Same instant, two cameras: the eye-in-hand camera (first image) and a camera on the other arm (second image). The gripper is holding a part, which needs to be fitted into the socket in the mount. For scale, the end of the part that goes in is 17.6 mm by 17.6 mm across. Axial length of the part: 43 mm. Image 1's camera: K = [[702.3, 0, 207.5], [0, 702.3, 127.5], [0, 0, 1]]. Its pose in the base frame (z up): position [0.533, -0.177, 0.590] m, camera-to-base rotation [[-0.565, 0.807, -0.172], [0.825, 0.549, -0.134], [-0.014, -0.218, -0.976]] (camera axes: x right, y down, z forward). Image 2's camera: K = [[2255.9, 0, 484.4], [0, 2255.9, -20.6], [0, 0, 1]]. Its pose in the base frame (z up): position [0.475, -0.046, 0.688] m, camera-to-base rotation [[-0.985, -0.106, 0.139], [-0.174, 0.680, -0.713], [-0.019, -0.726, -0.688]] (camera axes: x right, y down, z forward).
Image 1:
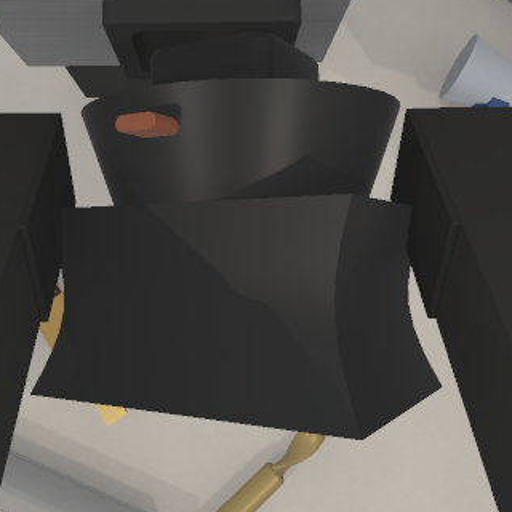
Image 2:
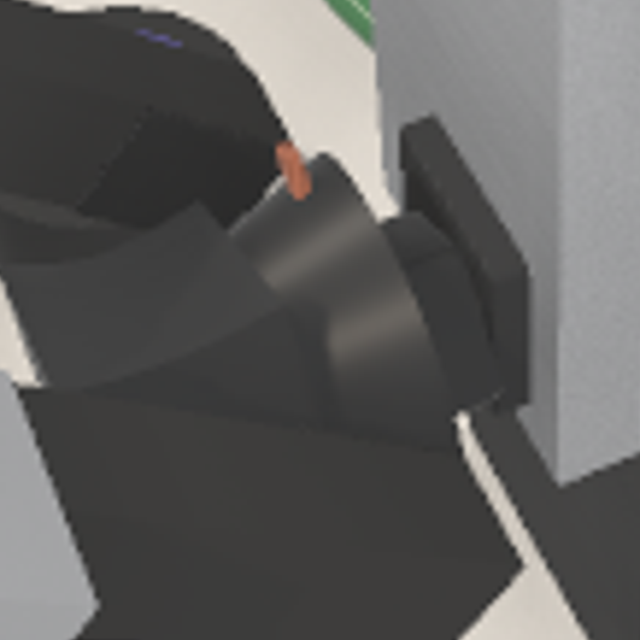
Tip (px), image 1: [236, 55]
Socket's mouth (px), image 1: [203, 53]
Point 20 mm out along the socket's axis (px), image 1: [205, 201]
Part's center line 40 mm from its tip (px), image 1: [240, 367]
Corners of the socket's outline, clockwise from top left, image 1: [128, 31], [275, 29], [266, 72], [143, 74]
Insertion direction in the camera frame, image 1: [-0.01, -0.98, 0.22]
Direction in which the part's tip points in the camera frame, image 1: [0.00, -0.98, 0.18]
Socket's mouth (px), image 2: [446, 272]
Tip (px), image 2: [458, 300]
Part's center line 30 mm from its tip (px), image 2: [188, 408]
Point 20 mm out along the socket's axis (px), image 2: [270, 338]
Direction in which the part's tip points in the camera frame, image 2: [0.91, -0.33, 0.26]
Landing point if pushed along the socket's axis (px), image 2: [463, 298]
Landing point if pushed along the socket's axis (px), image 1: [236, 51]
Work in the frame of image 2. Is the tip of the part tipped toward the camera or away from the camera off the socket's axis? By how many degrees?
Toward, 2°
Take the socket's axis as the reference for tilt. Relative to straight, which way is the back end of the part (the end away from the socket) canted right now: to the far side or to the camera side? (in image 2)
Far side
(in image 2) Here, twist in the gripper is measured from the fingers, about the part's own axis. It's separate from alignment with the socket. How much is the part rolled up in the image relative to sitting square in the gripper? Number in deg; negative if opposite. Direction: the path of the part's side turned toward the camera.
+31
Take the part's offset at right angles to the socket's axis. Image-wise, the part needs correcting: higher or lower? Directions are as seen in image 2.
Higher
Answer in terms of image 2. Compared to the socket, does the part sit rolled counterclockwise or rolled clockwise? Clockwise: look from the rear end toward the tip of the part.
Counterclockwise
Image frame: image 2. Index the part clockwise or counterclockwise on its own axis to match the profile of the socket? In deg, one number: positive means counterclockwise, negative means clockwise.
-31
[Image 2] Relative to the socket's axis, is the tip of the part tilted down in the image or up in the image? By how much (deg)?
Up, 1°
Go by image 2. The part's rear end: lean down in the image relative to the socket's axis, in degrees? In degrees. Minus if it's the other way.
+1
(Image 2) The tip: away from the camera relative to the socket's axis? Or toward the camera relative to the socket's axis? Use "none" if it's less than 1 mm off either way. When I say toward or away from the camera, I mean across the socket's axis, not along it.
Toward
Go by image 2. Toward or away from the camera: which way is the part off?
Toward the camera
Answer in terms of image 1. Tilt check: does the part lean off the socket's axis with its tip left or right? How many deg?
0°
